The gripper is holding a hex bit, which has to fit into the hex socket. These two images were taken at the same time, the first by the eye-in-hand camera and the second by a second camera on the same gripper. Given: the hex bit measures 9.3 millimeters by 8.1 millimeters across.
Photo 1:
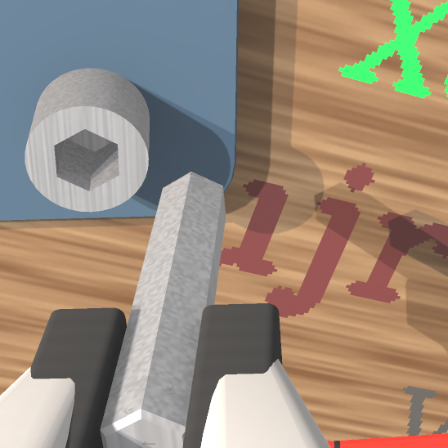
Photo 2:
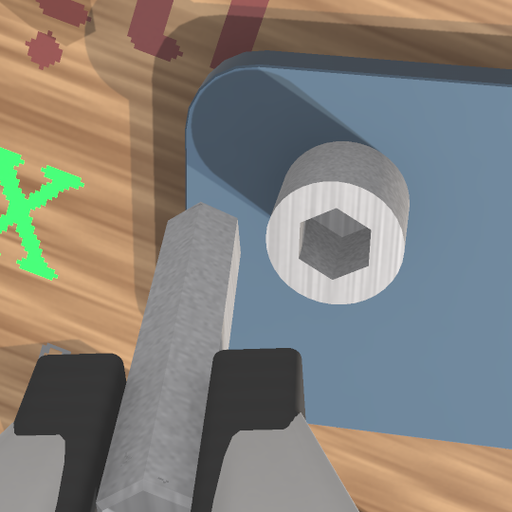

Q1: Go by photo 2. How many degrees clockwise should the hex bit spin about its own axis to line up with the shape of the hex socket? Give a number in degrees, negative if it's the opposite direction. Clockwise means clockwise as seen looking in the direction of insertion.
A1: +5
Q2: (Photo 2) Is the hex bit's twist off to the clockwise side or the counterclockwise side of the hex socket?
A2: counterclockwise
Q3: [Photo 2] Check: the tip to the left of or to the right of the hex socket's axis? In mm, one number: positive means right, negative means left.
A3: -14.9
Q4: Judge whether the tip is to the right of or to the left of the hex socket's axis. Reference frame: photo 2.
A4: left
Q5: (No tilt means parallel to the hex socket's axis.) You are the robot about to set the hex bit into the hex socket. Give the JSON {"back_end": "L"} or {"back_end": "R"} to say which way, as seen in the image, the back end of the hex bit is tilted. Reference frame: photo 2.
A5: {"back_end": "R"}
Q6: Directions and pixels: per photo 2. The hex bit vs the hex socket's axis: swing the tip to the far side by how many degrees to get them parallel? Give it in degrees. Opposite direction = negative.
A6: 0
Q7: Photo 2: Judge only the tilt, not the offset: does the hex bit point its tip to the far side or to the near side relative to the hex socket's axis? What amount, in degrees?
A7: 0°
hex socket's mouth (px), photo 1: (87, 160)
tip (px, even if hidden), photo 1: (194, 200)
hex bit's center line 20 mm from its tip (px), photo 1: (178, 287)
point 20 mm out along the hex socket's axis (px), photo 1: (74, 245)
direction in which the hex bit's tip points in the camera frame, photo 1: [0.04, -0.44, 0.90]
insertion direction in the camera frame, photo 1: [-0.08, -0.48, 0.87]
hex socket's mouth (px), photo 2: (334, 244)
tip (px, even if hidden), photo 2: (204, 234)
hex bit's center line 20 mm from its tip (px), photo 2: (185, 336)
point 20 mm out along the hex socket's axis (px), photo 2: (312, 335)
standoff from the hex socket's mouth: 6.1 mm
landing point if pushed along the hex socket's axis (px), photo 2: (216, 210)
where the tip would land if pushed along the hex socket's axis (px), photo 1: (193, 176)
